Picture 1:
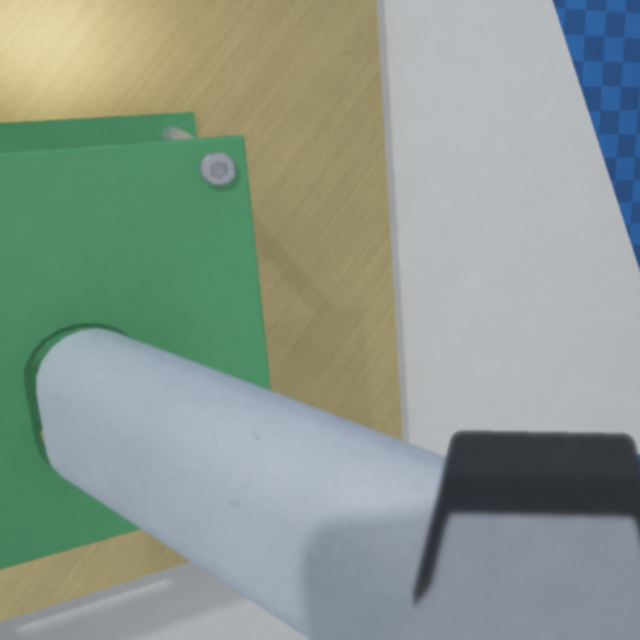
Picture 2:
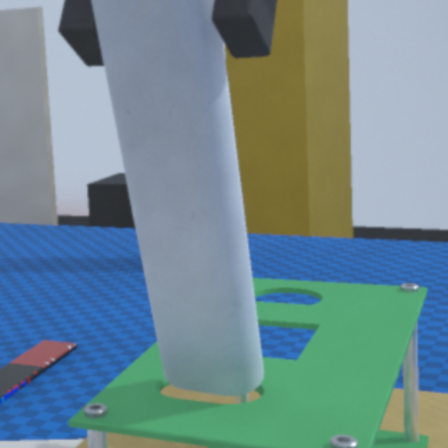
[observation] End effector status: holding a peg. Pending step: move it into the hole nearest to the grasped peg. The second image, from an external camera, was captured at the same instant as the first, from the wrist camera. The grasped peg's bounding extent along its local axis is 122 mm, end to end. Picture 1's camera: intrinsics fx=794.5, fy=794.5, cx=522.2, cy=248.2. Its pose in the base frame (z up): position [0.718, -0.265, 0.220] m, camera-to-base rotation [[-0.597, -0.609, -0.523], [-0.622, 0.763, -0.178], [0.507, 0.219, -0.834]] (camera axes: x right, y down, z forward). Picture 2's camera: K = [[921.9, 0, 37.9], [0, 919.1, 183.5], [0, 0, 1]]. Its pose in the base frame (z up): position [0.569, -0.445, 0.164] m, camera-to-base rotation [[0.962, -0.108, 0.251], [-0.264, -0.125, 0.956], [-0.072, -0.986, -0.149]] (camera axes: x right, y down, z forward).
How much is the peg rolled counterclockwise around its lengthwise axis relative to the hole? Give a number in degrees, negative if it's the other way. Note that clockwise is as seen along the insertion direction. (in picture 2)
-1

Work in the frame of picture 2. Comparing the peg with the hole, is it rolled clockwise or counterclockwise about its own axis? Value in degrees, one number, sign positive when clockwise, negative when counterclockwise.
1

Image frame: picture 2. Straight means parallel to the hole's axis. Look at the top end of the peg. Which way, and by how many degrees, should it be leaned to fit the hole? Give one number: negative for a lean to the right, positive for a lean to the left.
-5°

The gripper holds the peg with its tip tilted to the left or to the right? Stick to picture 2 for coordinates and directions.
The tip is tilted to the right.

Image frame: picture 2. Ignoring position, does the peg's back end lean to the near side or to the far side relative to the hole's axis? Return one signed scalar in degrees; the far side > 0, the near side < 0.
-21

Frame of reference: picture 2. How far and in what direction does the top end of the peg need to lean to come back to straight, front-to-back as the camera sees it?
21° away from the camera
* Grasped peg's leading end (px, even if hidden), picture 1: (91,404)
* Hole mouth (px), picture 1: (91,402)
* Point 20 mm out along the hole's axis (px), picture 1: (97,449)
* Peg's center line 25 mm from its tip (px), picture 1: (164,442)
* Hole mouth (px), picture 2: (209,388)
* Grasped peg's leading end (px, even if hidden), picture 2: (213,374)
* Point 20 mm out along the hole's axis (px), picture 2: (206,318)
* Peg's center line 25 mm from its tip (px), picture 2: (201,302)
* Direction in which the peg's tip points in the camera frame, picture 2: [0.21, 0.85, 0.48]
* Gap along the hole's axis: 4.2 mm
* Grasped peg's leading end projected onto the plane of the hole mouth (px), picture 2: (213,388)
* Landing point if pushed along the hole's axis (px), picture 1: (89,395)

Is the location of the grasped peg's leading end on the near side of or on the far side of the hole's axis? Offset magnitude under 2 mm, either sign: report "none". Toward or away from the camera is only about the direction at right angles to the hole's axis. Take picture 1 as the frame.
none

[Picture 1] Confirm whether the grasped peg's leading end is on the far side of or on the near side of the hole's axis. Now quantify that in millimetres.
Near side, 1.3 mm
